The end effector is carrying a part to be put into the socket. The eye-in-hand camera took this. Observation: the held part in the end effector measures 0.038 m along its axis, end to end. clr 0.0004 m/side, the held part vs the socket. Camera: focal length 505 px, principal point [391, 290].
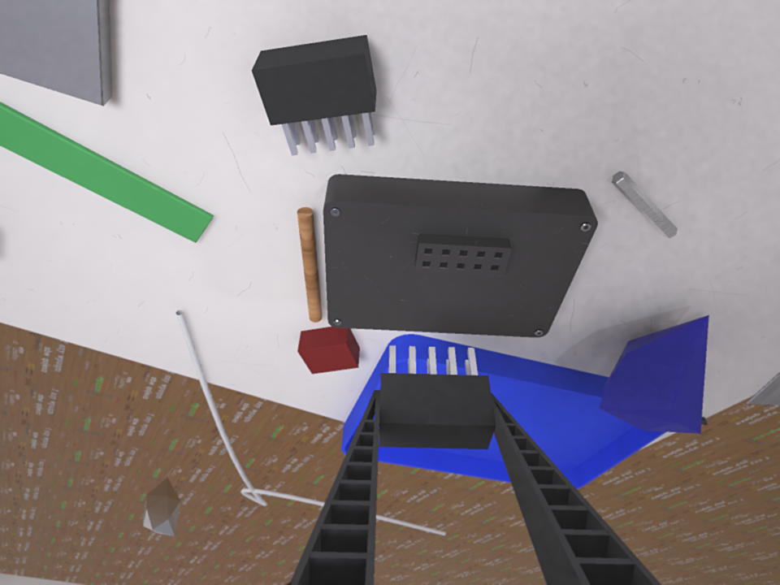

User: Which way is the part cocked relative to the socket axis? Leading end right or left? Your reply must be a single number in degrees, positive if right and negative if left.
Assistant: -0.4
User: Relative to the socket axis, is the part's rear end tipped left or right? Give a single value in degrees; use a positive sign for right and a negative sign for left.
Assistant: 0.4
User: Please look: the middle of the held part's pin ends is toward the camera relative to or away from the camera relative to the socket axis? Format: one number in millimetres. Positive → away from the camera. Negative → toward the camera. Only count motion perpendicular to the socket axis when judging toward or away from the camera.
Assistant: 9
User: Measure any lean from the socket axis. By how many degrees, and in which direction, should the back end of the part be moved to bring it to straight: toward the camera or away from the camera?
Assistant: 1.8°, away from the camera
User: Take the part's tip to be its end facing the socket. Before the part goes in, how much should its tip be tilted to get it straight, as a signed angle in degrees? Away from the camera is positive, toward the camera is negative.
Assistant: -1.8°
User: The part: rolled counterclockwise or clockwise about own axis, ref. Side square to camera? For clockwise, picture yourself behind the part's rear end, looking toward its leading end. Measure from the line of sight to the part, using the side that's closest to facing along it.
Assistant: Clockwise
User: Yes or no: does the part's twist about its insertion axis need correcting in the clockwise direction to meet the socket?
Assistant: Yes
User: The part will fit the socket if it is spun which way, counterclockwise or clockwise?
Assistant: clockwise
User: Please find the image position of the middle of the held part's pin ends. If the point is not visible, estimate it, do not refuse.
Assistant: [430, 354]
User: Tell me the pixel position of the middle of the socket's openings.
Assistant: [462, 260]
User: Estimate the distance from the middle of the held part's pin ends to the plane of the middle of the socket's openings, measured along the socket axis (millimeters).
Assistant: 45 mm
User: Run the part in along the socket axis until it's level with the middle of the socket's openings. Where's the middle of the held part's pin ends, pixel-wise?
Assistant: [426, 278]
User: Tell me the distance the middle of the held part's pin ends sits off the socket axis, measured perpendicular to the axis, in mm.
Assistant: 20 mm
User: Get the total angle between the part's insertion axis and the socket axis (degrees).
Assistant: 1.8 degrees
